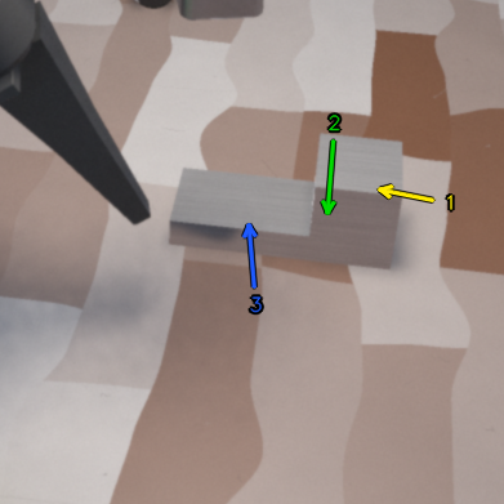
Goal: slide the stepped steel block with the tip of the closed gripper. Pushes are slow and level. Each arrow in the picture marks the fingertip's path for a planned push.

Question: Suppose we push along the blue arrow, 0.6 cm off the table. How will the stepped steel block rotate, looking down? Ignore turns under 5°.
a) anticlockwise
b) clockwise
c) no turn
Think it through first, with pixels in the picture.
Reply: The push goes from (254, 286) to (249, 225).
In the picture, it goes mostly up.
The center of mass is at (313, 205). Projected to the push's height, it's at (311, 224).
The push's line passes left of the center of mass.
Pushing up, left of the center of mass, turns it clockwise.
Answer: b
